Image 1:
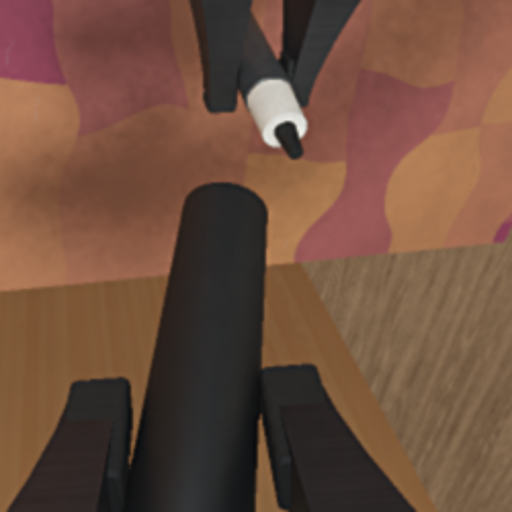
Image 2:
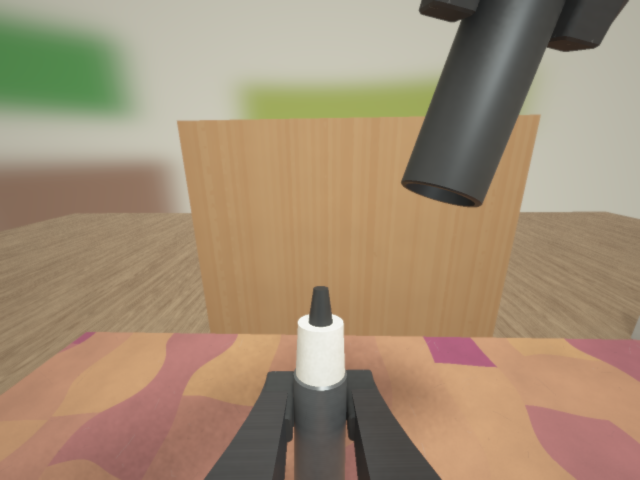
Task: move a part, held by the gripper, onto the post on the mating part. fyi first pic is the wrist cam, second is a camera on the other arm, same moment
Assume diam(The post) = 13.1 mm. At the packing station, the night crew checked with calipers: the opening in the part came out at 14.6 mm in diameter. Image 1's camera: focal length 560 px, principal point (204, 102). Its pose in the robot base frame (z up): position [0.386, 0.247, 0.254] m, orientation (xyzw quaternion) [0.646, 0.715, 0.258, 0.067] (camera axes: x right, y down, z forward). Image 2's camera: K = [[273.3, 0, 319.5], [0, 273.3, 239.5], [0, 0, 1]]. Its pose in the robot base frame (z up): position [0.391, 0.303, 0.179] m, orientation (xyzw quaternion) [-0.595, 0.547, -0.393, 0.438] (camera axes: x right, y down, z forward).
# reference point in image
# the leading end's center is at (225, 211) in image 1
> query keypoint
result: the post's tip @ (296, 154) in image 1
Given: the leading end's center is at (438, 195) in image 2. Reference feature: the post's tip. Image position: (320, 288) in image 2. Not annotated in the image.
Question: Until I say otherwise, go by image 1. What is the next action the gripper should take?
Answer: Tilt the part's rear end 17° to the right and 8° away from the viewer, pivoting on its leading end. Shift the part 19.2 mm to the right and 18.5 mm away from the viewer. Then push it straight on.
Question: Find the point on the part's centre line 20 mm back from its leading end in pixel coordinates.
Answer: (214, 300)
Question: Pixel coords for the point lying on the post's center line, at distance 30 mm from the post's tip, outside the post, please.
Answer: (343, 252)
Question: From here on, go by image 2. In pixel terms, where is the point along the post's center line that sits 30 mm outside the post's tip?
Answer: (321, 168)
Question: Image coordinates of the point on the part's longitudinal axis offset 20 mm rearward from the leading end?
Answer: (474, 103)
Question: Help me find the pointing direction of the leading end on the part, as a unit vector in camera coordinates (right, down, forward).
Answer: [-0.33, 0.94, 0.11]
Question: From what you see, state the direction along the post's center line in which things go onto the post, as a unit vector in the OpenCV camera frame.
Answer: [-0.01, 0.99, 0.12]
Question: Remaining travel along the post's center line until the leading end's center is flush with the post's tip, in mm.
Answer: 23.5 mm
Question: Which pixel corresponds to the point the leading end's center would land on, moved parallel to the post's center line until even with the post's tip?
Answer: (432, 300)
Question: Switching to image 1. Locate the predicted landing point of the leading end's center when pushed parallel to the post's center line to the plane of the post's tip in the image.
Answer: (201, 133)
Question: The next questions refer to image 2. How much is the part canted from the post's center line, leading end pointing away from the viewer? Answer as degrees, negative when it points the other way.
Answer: -4
